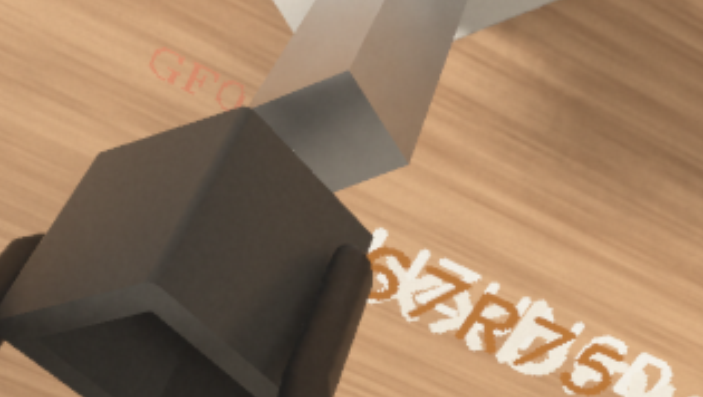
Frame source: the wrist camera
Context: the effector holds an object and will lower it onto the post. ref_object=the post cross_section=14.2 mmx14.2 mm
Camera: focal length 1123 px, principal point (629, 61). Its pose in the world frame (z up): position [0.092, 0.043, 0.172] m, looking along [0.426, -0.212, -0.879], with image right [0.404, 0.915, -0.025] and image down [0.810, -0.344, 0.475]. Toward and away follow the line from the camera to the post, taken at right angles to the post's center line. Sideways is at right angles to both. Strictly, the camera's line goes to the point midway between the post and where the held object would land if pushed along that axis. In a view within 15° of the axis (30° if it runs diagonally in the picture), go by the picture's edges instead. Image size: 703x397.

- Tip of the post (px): (327, 138)
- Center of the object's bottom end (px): (238, 195)
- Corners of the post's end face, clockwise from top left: (244, 111), (348, 69), (408, 164), (308, 202)
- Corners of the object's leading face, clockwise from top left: (94, 152), (249, 101), (378, 237), (229, 274)
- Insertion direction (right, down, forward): [0.03, -0.48, 0.88]
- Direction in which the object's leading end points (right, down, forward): [0.13, -0.67, 0.73]
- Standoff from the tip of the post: 15 mm
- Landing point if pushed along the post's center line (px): (279, 123)
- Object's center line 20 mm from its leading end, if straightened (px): (165, 323)
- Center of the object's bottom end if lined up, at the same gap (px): (292, 211)
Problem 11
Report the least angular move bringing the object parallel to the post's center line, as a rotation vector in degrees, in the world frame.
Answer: [-11, -10, 0]
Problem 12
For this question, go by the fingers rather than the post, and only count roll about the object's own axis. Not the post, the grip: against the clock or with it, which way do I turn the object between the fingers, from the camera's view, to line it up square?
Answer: with
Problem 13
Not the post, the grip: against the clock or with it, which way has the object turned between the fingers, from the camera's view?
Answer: against
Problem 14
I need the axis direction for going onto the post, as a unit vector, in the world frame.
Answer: [0.00, 0.00, -1.00]
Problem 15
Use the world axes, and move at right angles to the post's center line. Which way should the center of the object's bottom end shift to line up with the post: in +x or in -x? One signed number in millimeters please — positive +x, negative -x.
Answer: 4
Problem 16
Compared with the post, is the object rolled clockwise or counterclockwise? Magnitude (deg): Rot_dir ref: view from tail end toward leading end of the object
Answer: Counterclockwise, 2.3 degrees
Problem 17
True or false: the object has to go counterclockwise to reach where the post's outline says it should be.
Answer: False.
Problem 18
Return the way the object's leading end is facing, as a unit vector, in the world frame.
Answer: [-0.18, 0.19, -0.96]
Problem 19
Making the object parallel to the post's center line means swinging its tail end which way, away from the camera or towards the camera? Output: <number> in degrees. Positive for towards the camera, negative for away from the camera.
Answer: 15.2
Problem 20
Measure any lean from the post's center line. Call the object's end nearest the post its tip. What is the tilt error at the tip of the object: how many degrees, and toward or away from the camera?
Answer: 15.2° toward the camera
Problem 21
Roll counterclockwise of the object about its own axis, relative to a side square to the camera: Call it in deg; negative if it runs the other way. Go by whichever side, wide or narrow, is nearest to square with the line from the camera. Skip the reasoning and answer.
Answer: -33.4
